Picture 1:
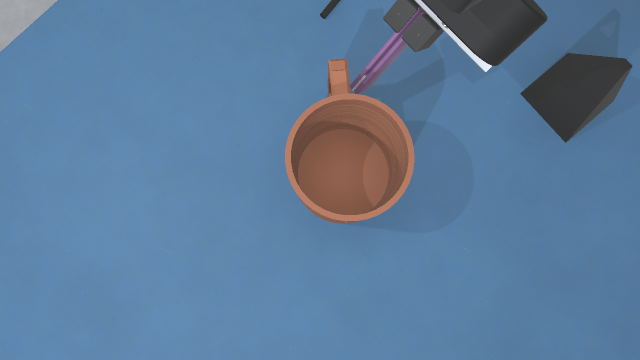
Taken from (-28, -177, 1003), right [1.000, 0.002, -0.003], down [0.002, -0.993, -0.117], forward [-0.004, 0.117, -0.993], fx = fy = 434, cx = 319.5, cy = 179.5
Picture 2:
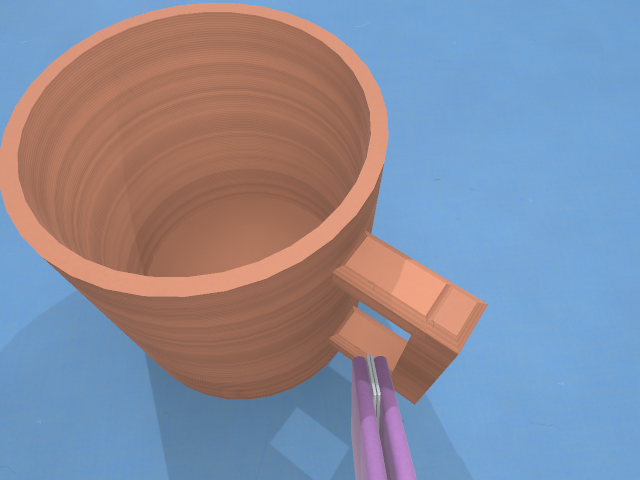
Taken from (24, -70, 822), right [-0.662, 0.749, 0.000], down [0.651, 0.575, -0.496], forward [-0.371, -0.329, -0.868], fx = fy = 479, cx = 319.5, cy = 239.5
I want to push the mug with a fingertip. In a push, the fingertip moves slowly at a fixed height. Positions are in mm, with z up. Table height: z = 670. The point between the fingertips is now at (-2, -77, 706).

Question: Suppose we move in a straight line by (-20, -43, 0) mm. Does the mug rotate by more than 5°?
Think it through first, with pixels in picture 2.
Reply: The push goes from (368, 396) to (293, 236).
In picture 2, it goes mostly up.
The center of mass is at (250, 247). Projected to the push's height, it's at (249, 243).
The push's line passes right of the center of mass.
Pushing up, right of the center of mass, turns it counterclockwise.
Answer: Yes

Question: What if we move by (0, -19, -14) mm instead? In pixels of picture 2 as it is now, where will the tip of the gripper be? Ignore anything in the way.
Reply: (309, 359)

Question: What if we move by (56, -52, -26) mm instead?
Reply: (82, 446)

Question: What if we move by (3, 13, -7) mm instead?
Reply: (402, 451)

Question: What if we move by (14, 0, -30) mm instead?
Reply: (326, 458)

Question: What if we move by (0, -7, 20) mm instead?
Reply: (349, 350)
